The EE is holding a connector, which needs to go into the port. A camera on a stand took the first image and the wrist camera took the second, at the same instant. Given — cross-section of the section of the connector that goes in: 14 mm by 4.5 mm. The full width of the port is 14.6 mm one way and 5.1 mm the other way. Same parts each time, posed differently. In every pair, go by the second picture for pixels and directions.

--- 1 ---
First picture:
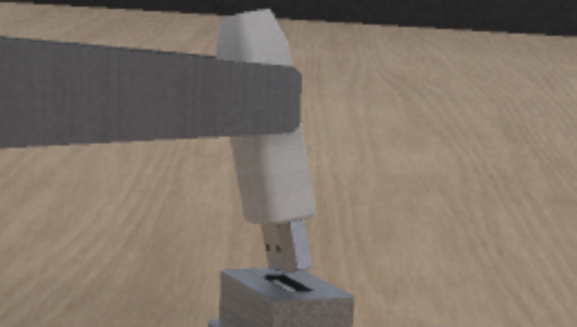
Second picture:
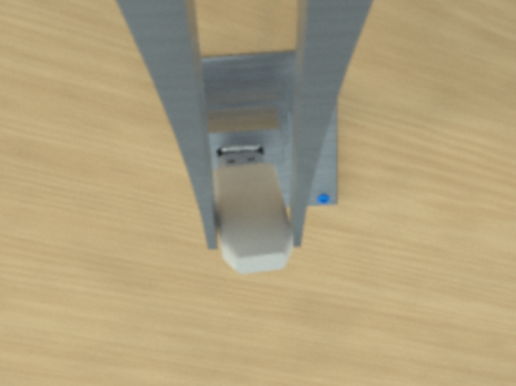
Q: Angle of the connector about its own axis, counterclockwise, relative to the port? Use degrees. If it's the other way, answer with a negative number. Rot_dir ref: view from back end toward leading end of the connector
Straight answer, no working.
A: -5
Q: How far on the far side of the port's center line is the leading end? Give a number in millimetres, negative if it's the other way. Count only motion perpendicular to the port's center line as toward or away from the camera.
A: 0.3
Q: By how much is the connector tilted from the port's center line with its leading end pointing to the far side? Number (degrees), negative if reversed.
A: 11
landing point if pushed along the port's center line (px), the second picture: (239, 151)

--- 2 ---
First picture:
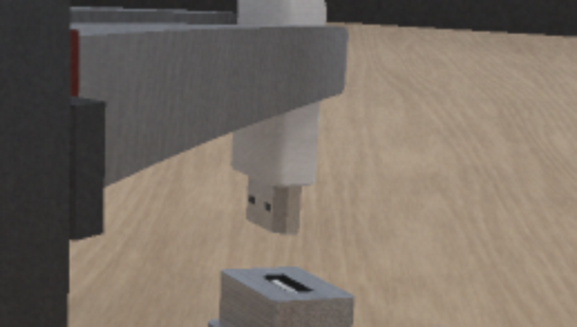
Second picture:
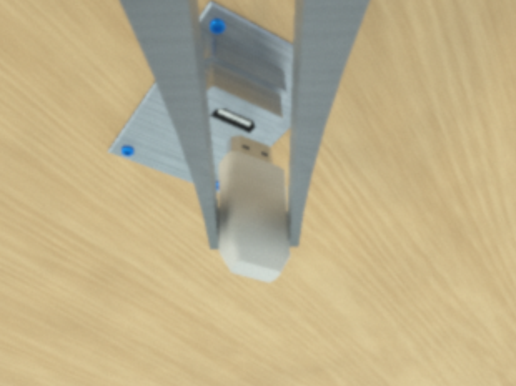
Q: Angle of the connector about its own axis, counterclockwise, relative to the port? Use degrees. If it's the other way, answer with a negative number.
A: 5
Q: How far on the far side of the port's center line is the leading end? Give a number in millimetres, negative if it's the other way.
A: 0.5
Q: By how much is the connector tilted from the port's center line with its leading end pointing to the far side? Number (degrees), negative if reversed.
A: 1
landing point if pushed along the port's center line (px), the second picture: (249, 120)

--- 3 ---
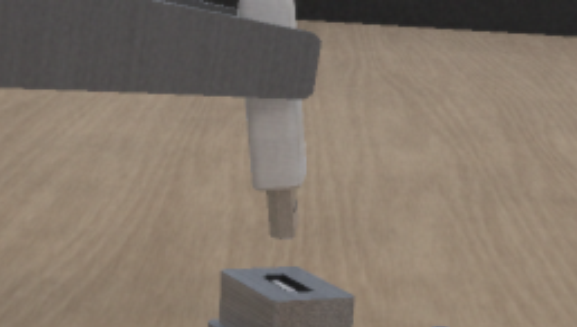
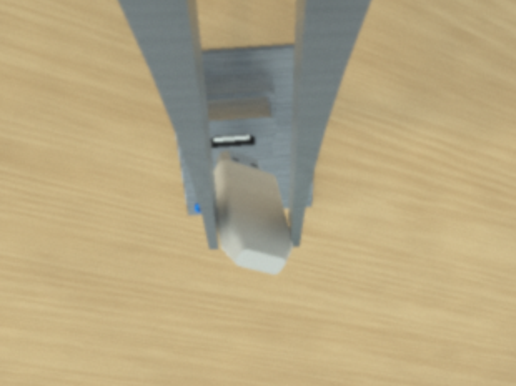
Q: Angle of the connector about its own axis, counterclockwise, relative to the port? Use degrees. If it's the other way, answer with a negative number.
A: -28
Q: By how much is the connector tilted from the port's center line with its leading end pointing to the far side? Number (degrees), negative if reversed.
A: 6
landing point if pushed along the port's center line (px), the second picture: (238, 140)

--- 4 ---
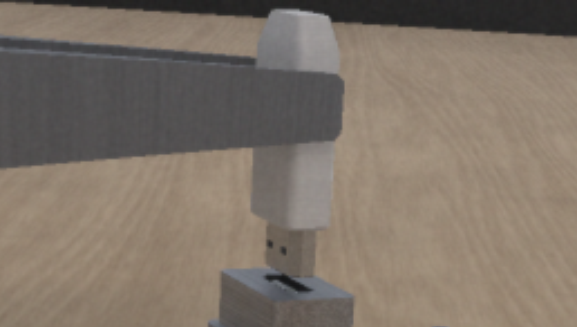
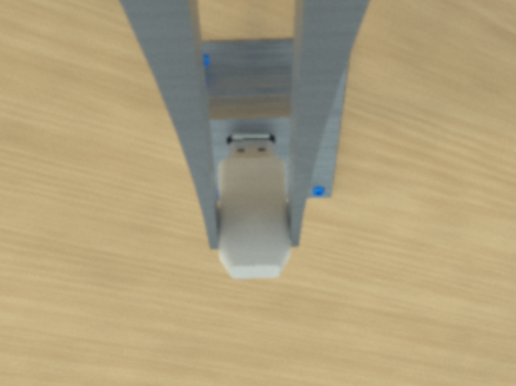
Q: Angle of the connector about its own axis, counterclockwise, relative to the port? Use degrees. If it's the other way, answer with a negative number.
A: 0
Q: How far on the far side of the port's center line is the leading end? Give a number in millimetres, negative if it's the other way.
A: 0.0
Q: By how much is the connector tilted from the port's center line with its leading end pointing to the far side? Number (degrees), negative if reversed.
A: 0
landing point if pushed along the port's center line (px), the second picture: (250, 138)

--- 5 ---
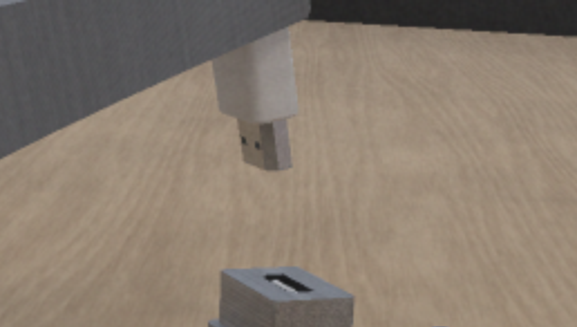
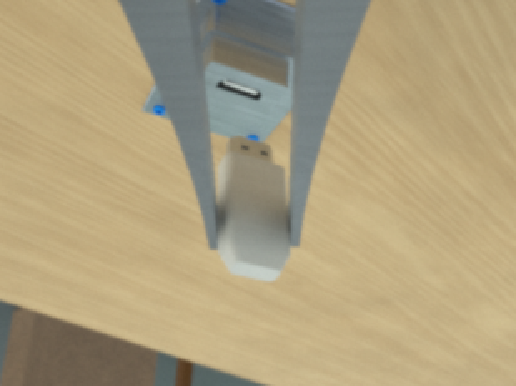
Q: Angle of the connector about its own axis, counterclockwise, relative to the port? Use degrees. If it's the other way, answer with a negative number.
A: 0
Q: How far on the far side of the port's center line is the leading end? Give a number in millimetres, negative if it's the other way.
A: -2.3
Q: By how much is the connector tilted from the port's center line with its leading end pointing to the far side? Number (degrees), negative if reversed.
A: 10
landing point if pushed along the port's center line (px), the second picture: (255, 86)
